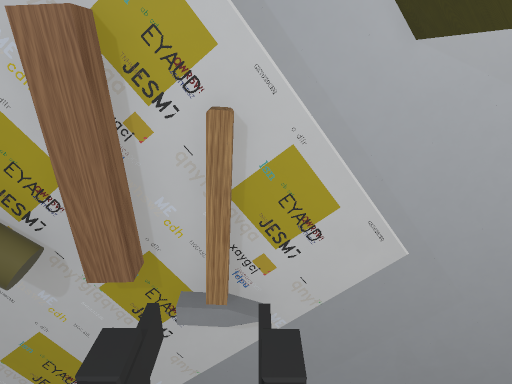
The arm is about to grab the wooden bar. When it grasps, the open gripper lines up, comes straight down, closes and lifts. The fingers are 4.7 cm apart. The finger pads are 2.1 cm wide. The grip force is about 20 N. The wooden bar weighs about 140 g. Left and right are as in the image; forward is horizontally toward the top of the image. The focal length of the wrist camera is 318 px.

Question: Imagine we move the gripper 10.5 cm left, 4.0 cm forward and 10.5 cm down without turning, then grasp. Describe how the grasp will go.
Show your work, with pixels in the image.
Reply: Open fingertips: [54, 170] and [117, 171]
Their height above the table: 2.1 cm
Way in: clear.
The fingers overlap it by 0.7 cm from their tips.
Width at the pads: 3.9 cm
Once gripped, the pads press on it head-on.
Weight: about 140 g
Center of mass: [89, 161], 0.5 cm horizontally from the middle of where it's gripped
The pads can hold that.
Answer: It's held firmly, and lifts cleanly.

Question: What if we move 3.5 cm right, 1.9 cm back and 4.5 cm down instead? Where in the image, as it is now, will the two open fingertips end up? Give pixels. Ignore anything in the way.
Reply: [238, 288] and [312, 289]

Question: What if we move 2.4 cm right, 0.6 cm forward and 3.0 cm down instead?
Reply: [217, 269] and [300, 270]

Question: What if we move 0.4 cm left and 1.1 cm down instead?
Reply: [160, 303] and [251, 304]

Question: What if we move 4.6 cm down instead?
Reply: [182, 262] and [258, 263]

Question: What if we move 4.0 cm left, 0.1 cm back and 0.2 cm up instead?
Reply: [79, 321] and [176, 321]

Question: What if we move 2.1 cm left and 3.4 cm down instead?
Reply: [142, 274] and [222, 275]

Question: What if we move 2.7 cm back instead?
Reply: [168, 357] and [258, 358]
